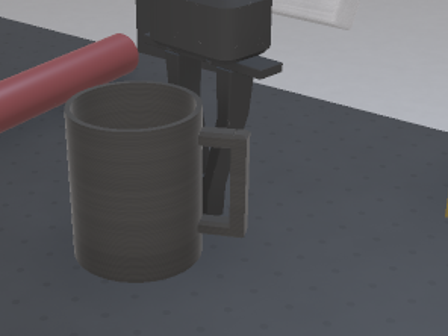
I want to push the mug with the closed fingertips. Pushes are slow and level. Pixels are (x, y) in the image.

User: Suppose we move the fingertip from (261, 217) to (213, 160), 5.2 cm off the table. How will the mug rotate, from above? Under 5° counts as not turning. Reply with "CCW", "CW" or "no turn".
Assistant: CCW
